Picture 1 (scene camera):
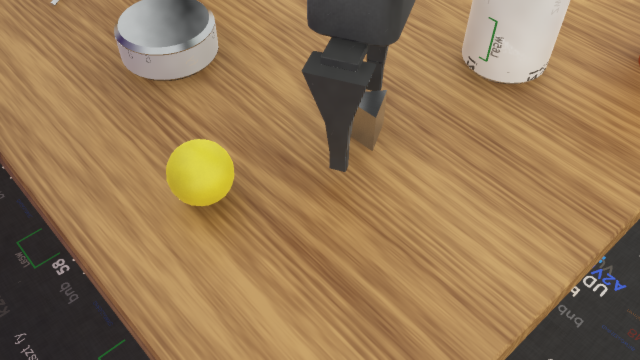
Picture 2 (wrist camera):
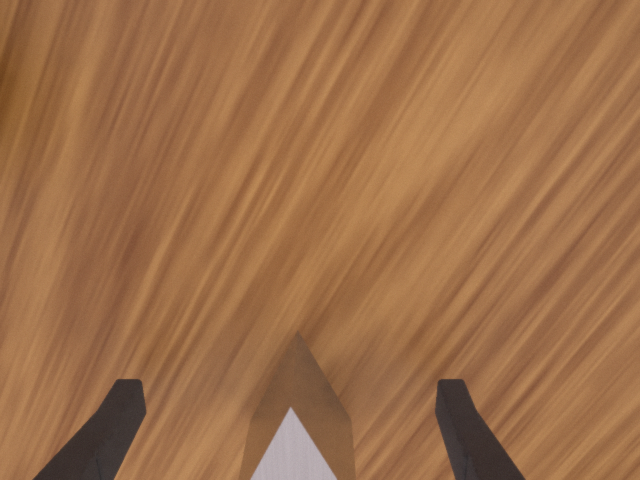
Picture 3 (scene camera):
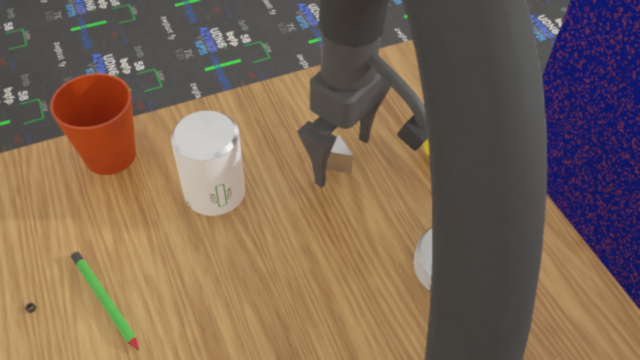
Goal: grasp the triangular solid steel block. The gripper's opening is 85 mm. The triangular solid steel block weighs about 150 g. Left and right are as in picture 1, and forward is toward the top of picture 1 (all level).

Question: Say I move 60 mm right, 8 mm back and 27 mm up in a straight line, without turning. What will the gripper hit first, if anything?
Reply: Nothing
